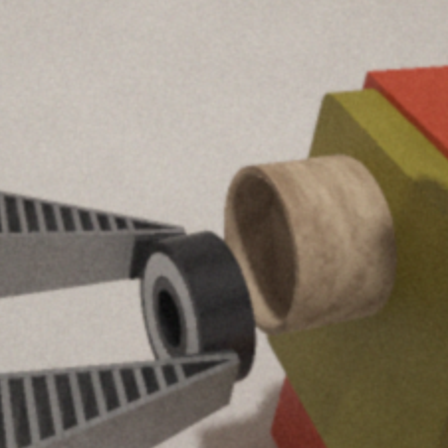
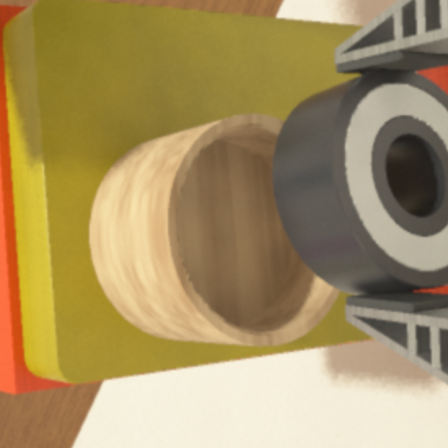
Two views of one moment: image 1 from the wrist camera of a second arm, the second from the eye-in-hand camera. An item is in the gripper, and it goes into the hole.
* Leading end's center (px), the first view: (218, 304)
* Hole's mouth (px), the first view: (258, 248)
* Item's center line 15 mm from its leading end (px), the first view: (169, 318)
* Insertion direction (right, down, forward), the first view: [0.91, -0.04, 0.41]
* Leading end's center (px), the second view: (353, 190)
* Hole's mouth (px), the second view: (264, 228)
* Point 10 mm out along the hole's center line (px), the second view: (299, 224)
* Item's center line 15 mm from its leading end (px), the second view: (416, 175)
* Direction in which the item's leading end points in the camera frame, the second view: [-0.48, 0.19, 0.86]
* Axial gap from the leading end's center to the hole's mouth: 13 mm
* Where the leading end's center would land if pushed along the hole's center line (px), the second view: (308, 197)
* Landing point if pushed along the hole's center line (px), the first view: (258, 296)
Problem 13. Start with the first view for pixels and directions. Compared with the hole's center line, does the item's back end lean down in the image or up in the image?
Down
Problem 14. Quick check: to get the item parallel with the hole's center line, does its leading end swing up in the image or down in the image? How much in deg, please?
Down, 4°
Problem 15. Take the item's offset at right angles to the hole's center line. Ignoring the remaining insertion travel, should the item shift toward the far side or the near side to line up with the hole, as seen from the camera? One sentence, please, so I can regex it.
It should shift toward the near side.
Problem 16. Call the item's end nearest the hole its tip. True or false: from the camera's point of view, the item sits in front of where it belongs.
False
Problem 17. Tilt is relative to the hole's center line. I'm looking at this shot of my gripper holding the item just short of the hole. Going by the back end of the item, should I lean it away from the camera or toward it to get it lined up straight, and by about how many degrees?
Away from the camera, 3°
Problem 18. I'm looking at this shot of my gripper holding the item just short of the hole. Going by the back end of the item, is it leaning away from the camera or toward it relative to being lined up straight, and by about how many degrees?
Toward the camera, 3°
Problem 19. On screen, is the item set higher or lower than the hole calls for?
lower
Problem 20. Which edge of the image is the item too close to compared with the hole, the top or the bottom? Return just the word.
bottom
